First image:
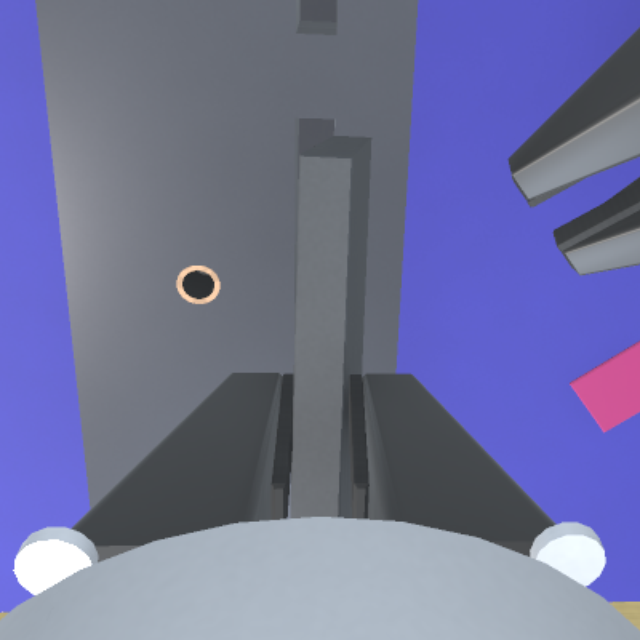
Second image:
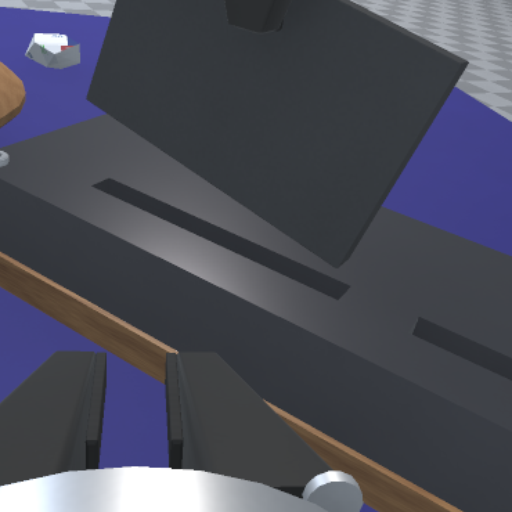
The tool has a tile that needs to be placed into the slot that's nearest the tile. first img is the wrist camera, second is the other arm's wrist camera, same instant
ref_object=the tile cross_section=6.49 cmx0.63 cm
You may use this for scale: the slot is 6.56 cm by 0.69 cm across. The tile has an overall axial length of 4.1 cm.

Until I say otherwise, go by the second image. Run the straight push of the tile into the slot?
Not yet. Tilt the tile's back end 13° left, pivoting on its leading end. Move the tile 2 mm right and 6 mm farther from the camera. Then push it straight in.

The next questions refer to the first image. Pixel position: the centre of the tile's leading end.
(345, 324)

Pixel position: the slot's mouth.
(312, 286)

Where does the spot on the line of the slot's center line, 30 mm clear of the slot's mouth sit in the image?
(308, 368)

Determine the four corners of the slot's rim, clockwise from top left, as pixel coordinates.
(295, 117), (334, 119), (327, 430), (293, 430)

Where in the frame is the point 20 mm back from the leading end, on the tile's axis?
(334, 362)

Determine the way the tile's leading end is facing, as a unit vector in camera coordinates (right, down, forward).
[0.02, -0.17, 0.98]

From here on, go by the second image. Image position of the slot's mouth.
(211, 232)

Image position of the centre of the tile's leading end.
(209, 175)

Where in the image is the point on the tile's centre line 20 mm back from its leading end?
(248, 86)

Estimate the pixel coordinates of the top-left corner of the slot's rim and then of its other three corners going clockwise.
(90, 185), (109, 177), (351, 286), (338, 300)

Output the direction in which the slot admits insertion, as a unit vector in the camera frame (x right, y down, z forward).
[-0.14, 0.85, 0.51]

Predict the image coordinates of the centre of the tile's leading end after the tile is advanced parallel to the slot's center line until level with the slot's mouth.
(198, 242)

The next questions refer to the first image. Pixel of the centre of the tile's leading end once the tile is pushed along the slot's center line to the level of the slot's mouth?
(344, 284)
